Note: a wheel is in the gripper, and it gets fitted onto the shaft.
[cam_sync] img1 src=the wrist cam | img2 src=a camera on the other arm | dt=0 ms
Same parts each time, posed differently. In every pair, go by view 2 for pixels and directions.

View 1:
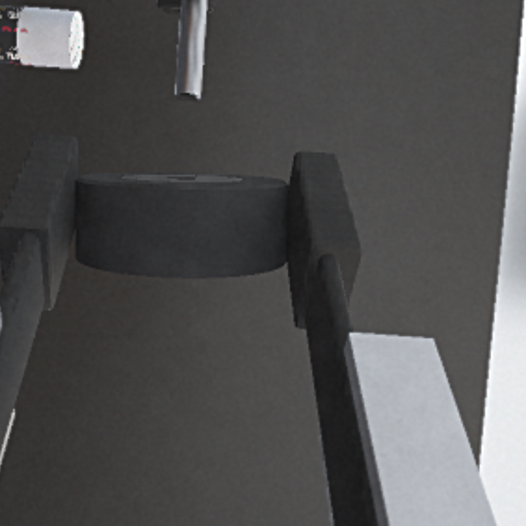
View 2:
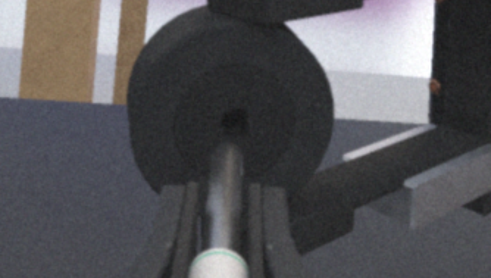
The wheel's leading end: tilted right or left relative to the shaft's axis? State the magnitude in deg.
right, 11°
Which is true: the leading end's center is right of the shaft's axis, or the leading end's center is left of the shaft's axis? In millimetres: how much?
right, 1 mm
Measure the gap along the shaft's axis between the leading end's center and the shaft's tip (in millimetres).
21 mm

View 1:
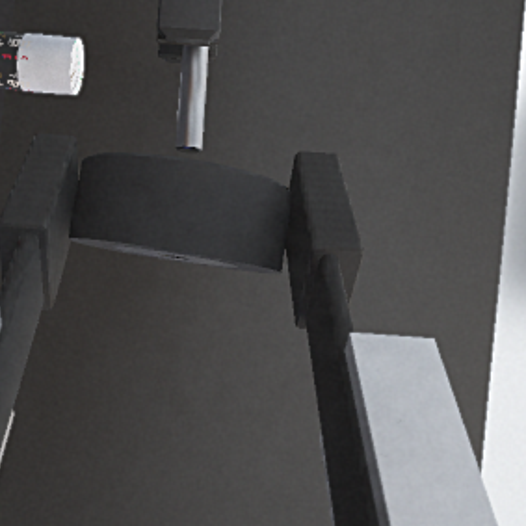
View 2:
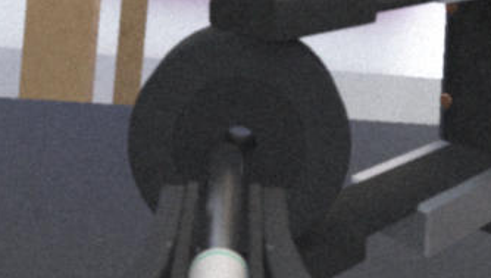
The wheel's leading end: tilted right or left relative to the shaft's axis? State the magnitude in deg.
left, 1°
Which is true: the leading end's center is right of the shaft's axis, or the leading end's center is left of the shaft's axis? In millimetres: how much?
right, 3 mm
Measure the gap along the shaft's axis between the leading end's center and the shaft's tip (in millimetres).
7 mm
